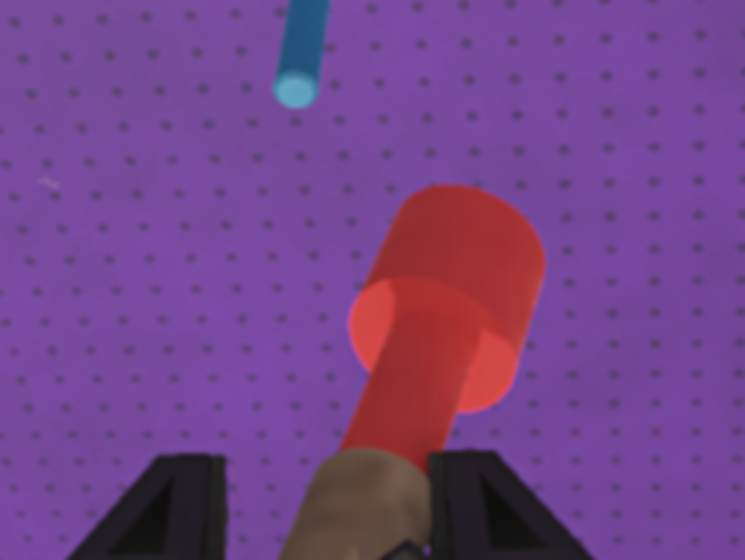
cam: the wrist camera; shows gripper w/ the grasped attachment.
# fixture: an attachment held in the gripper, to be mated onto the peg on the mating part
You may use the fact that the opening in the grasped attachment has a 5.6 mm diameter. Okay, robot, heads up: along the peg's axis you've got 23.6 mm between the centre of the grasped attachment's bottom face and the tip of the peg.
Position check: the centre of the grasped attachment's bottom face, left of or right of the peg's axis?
right
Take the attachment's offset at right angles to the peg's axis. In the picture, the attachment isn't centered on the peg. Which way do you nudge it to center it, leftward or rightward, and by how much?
Leftward, 19.5 mm
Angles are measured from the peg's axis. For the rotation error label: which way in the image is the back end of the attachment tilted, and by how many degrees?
Left, 15°
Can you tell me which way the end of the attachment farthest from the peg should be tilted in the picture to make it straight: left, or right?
Right
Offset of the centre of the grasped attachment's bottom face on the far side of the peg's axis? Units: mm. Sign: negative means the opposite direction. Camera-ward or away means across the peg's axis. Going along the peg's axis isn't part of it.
-1.6
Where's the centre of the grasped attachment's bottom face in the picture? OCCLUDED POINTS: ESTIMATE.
[468, 246]
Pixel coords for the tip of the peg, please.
[295, 92]
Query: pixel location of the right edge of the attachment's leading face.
[546, 269]
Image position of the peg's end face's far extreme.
[294, 107]
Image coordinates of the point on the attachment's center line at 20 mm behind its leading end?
[409, 401]
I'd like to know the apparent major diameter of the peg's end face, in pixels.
36
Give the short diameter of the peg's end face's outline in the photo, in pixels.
28
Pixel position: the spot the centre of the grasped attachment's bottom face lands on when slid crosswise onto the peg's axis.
[271, 241]
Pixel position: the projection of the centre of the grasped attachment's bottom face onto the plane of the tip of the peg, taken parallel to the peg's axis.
[467, 95]
